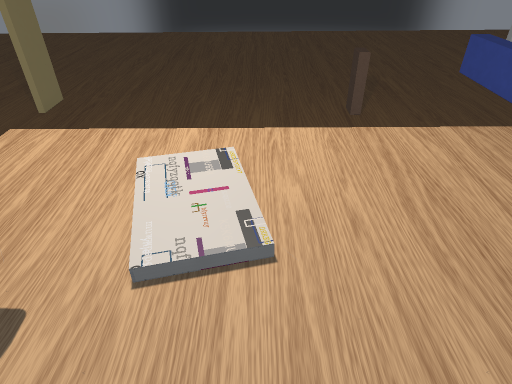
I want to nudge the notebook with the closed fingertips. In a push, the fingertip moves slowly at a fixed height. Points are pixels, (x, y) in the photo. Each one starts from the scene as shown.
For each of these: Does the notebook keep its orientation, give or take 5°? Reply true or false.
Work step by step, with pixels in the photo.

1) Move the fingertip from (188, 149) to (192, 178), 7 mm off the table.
Center of mass: (194, 199)
The line of the push goes through the center of mass.
That leaves almost no lever to turn it.
Answer: true

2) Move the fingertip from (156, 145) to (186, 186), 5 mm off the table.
Center of mass: (194, 199)
Looking along the push, its line passes 2 mm left of the center of mass.
That leaves almost no lever to turn it.
Answer: true
